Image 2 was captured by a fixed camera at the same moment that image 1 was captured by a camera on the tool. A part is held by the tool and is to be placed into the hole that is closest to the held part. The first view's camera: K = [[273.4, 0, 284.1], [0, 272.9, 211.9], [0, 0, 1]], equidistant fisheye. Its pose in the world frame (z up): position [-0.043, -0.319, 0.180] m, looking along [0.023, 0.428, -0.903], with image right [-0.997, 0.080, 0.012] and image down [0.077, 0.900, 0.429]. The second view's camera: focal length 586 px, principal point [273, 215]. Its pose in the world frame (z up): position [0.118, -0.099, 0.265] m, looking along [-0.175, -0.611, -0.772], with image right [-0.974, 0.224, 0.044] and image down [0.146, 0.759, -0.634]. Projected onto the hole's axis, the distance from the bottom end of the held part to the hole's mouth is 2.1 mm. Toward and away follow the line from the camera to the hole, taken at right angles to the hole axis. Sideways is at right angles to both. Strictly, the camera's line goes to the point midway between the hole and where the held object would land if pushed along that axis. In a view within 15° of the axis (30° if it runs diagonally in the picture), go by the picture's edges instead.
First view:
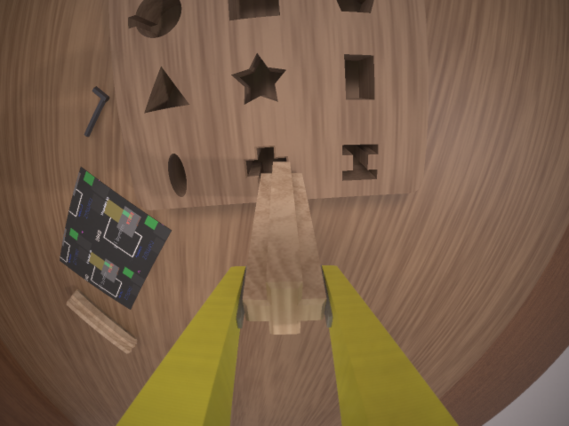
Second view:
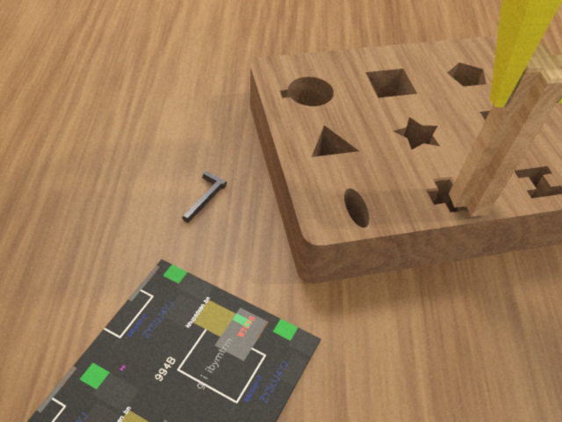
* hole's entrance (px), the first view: [266, 167]
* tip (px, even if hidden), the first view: [281, 180]
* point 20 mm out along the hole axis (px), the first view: [264, 178]
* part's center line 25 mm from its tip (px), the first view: [282, 200]
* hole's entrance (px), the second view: [450, 194]
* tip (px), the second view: [470, 199]
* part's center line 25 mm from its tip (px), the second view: [487, 169]
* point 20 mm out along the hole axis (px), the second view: [461, 168]
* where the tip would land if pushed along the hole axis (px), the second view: [469, 202]
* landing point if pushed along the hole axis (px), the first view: [281, 179]

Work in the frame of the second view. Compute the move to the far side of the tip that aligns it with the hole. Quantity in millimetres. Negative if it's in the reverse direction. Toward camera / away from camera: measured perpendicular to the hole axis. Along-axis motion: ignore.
0.5

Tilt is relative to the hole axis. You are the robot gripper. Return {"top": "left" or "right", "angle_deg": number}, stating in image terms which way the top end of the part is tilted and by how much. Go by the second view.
{"top": "right", "angle_deg": 3}

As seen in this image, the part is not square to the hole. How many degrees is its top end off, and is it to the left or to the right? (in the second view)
3 degrees, to the right

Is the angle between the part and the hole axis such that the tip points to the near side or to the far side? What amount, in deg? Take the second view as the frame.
3° to the far side

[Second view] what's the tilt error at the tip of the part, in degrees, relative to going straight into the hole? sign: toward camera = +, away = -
-3°

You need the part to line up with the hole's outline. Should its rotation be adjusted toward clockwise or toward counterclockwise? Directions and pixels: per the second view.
It should be adjusted toward counterclockwise.

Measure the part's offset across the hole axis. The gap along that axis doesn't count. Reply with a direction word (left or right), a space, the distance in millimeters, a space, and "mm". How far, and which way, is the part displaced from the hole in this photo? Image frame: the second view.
right 10.7 mm

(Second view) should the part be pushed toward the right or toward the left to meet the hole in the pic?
toward the left
